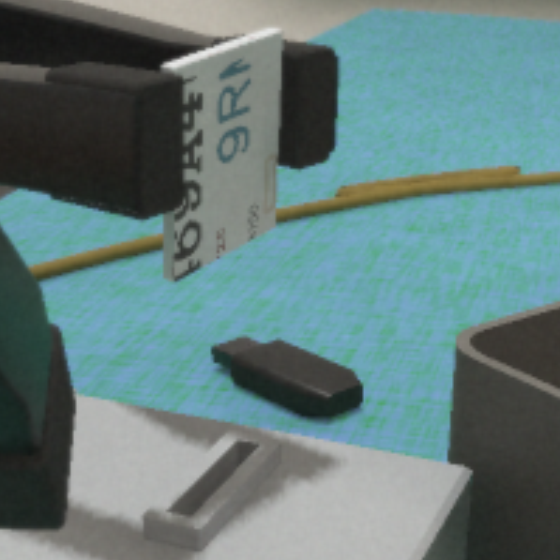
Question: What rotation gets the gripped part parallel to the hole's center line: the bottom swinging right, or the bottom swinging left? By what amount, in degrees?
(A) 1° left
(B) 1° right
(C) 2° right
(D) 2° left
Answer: C
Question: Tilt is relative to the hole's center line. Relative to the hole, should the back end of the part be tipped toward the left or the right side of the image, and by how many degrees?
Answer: Toward the left side, 2 degrees
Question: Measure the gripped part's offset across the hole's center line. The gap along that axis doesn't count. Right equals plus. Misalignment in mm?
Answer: 1.7 mm
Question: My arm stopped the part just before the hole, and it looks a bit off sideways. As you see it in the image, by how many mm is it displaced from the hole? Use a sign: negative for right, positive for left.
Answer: -1.7 mm
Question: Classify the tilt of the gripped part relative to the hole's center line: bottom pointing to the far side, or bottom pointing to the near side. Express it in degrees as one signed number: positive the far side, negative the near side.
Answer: 9
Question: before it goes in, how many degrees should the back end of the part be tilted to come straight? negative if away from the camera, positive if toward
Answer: -9°
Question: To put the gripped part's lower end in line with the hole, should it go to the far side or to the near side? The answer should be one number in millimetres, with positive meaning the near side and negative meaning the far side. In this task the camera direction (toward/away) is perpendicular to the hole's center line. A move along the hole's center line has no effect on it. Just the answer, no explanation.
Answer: 3.6
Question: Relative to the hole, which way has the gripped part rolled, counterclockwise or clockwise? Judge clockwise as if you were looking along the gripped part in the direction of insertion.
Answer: clockwise
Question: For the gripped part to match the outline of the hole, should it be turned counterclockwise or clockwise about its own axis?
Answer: counterclockwise
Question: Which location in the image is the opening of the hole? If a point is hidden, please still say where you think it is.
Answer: (215, 476)
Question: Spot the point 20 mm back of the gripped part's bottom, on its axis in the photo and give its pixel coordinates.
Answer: (223, 126)
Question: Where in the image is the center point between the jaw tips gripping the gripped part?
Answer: (246, 126)
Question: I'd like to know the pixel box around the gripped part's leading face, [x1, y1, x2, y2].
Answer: [163, 224, 275, 283]
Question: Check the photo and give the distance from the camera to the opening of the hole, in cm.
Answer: 19.2 cm
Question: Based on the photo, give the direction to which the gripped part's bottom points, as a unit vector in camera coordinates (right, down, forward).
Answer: [-0.02, 0.79, 0.61]
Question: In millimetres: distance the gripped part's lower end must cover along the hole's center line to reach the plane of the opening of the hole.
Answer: 35.6 mm
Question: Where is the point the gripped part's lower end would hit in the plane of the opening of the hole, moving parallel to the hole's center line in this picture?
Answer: (226, 465)
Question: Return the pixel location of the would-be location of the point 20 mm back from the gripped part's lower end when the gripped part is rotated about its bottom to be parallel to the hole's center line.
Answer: (219, 120)
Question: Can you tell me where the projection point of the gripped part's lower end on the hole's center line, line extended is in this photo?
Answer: (210, 260)
